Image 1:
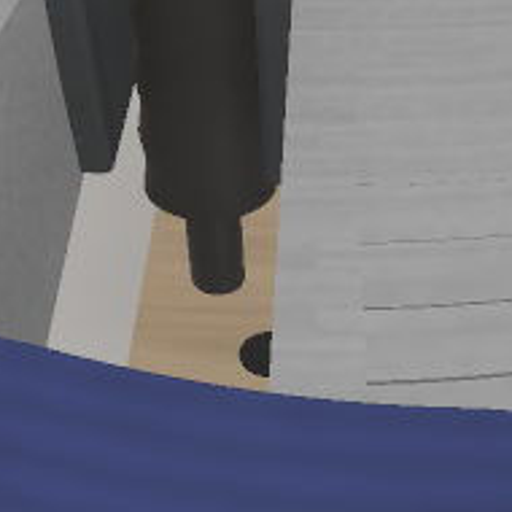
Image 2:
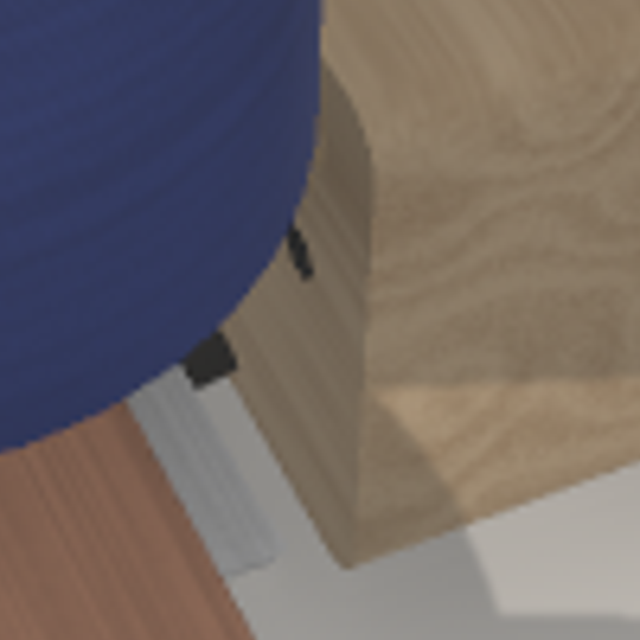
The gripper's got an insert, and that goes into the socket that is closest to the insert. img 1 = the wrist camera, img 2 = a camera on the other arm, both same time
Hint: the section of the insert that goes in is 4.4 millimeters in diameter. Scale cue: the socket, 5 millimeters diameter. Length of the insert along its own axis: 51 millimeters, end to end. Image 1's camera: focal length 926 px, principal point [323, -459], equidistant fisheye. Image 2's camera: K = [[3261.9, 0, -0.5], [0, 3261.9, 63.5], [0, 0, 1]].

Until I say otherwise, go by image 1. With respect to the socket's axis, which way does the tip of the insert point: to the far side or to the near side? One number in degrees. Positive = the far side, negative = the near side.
-13

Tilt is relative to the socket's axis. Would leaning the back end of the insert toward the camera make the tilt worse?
No

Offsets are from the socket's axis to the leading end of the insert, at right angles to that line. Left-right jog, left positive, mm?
-3.5 mm

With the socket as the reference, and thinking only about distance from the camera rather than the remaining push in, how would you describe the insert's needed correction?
Closer to the camera
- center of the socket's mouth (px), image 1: [268, 354]
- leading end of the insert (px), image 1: [218, 279]
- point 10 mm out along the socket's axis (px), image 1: [263, 297]
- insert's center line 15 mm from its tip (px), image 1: [207, 141]
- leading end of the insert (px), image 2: [226, 343]
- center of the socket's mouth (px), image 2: [298, 250]
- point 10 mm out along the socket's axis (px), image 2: [182, 290]
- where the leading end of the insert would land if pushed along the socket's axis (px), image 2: [319, 311]
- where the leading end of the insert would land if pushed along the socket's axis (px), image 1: [224, 324]

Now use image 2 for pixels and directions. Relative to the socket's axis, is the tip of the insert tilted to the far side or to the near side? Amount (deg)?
Can't tell exactly from this view: somewhere between 28° to the near side and 1° to the far side. I'd look again from closer, or from another side.

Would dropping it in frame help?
No

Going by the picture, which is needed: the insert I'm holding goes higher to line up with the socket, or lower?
higher
